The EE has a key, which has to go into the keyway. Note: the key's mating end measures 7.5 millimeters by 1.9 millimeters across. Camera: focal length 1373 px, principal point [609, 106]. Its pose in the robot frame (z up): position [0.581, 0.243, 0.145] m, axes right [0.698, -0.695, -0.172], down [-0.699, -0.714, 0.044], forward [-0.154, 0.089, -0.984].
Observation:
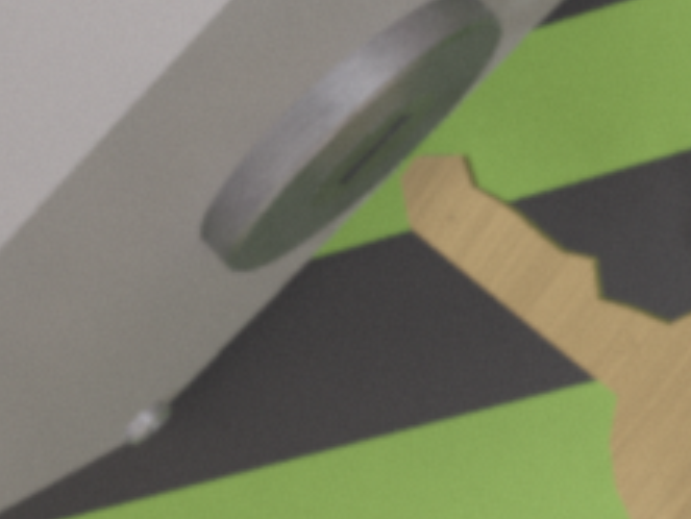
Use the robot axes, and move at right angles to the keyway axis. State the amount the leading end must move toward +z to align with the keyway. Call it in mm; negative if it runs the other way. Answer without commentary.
0

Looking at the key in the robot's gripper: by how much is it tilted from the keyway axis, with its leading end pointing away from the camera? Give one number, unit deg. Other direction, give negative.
6

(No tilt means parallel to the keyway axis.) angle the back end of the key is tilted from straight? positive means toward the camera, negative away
+6°

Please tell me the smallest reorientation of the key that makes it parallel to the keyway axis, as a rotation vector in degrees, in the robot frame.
[3, 0, -9]

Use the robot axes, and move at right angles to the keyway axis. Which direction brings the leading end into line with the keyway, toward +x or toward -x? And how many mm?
1 mm -x

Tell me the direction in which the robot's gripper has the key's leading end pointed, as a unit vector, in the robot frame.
[-0.15, 0.99, -0.06]

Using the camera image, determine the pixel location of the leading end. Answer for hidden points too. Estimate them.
[411, 166]

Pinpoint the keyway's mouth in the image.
[373, 149]

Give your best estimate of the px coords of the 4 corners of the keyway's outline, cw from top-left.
[402, 115], [412, 113], [345, 182], [334, 185]

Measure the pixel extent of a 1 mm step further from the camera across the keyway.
2.3

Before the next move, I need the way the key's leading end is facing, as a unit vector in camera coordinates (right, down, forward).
[-0.78, -0.60, 0.17]

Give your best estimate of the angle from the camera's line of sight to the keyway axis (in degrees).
79

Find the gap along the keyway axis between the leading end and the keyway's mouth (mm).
3

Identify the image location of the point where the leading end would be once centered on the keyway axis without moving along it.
[400, 178]

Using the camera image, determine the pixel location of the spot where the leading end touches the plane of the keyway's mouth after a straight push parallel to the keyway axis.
[384, 138]

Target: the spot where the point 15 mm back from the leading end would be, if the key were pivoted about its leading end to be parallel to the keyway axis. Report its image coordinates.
[539, 300]
